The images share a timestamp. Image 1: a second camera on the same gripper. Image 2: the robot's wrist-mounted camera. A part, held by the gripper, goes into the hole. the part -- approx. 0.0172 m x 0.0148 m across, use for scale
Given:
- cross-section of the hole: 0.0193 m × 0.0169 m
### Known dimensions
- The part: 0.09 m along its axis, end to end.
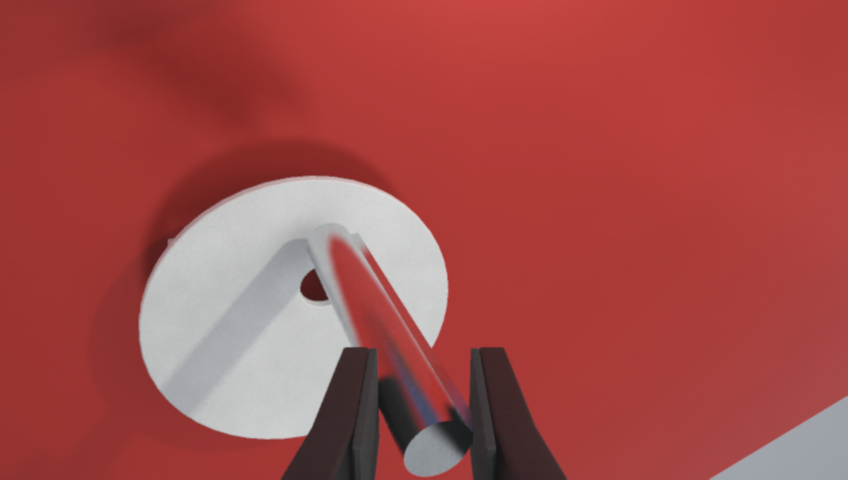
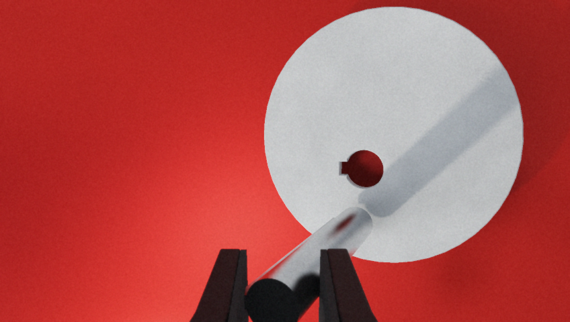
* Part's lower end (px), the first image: (329, 243)
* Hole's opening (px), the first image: (324, 286)
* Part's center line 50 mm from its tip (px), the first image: (377, 333)
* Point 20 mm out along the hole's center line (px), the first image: (338, 318)
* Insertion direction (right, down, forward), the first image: [-0.36, -0.45, 0.82]
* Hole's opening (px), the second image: (363, 169)
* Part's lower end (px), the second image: (355, 223)
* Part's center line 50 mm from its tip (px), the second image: (320, 258)
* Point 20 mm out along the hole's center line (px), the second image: (353, 175)
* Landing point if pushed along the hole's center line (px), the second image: (360, 218)
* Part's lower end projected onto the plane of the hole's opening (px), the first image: (322, 230)
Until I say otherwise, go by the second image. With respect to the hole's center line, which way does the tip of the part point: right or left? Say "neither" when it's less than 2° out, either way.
neither
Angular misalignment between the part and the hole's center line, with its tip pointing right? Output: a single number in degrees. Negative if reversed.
+1
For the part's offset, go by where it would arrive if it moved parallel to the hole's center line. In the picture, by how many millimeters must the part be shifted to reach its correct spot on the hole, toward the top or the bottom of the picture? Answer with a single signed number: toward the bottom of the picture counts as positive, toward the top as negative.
-22 mm
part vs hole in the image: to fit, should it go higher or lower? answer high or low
high
